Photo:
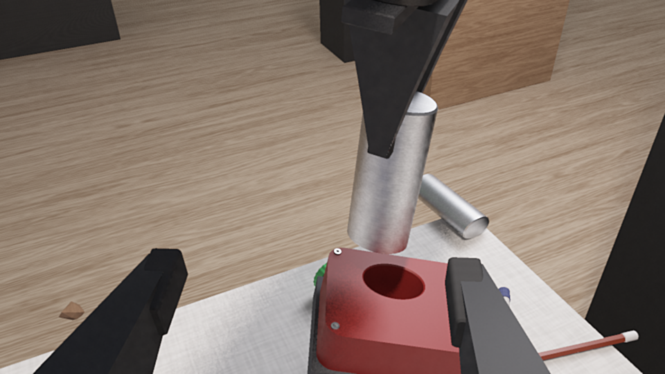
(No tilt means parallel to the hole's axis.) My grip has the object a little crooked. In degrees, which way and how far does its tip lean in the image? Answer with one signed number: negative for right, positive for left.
-5°
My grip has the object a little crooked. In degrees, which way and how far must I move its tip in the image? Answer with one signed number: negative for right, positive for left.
5°
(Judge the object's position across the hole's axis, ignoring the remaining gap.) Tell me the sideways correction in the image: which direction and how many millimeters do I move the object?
Right, 16.9 mm
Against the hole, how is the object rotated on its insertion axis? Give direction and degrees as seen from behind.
Clockwise 21°
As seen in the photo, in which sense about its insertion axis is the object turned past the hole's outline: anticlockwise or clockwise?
clockwise
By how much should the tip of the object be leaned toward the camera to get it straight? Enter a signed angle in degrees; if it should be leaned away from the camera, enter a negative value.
2°
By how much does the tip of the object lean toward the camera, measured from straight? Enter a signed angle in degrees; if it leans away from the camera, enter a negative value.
-2°
